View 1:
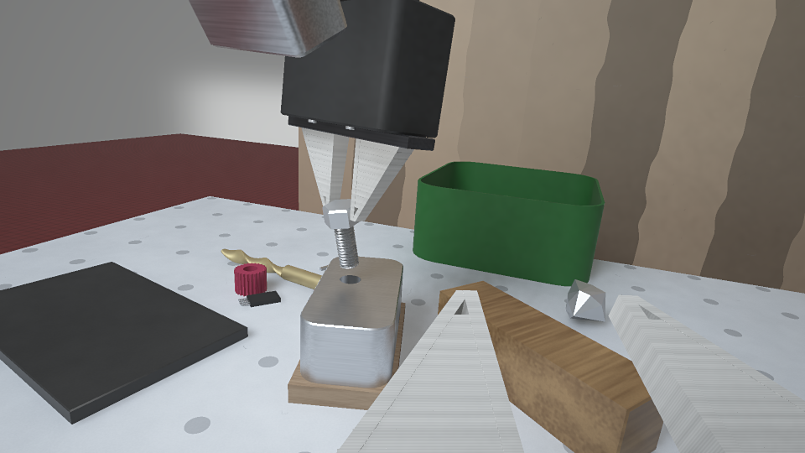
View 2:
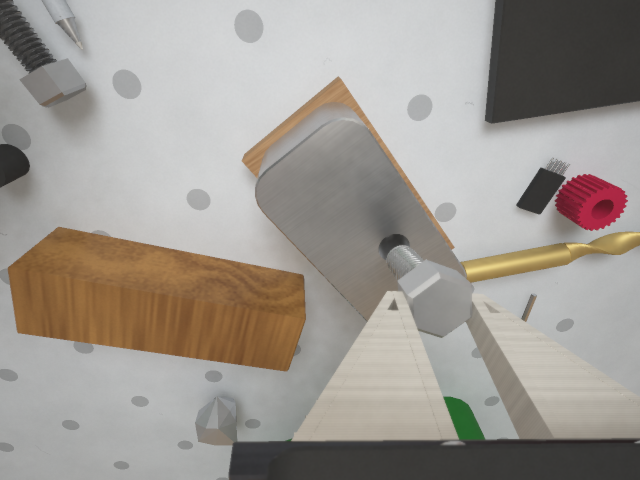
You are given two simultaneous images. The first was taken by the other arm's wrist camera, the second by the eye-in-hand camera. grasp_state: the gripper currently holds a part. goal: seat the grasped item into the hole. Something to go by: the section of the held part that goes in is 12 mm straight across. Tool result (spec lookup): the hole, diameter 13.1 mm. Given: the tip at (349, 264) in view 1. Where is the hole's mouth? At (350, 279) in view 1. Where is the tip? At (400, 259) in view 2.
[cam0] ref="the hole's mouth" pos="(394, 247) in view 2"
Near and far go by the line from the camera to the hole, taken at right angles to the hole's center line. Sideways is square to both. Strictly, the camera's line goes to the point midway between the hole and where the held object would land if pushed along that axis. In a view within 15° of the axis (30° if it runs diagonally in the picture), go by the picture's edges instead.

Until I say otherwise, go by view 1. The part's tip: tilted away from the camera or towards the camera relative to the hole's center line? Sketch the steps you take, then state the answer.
If it were straight, the part would be seen about 68° from end-on
It's seen about 61° from end-on
Its rear end leans 68 - 61 = 7° towards the camera, so its tip points away from the camera
Final answer: Away
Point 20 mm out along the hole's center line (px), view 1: (351, 249)
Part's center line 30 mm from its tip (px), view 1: (342, 219)
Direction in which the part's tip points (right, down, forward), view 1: [0.09, 0.90, 0.42]
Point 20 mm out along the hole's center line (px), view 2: (407, 275)
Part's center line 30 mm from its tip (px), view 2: (429, 293)
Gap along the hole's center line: 10.3 mm
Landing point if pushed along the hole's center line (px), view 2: (394, 245)
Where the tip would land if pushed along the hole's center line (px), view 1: (349, 279)
